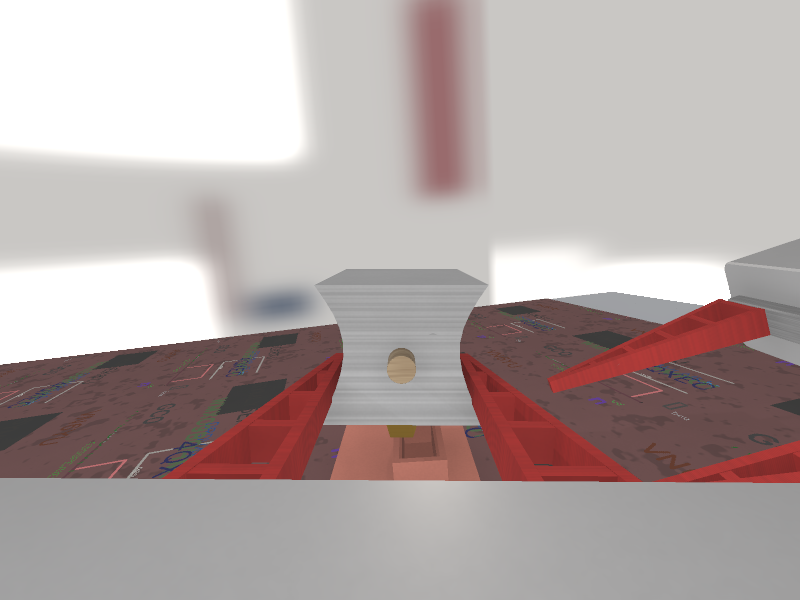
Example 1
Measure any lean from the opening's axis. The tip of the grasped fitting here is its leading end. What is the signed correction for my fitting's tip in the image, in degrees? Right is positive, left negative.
4°
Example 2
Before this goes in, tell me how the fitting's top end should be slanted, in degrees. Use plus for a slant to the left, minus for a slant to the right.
+4°
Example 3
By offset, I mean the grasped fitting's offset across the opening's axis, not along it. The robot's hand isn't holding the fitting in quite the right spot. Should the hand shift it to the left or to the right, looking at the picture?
It should shift it to the right.
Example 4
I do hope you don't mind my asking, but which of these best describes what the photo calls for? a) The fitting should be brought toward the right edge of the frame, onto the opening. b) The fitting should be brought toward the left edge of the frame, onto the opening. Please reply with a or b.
a
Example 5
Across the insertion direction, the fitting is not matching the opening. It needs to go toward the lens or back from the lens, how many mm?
Toward the lens, 1.4 mm.
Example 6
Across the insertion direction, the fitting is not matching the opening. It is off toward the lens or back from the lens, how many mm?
Back from the lens, 1.4 mm.
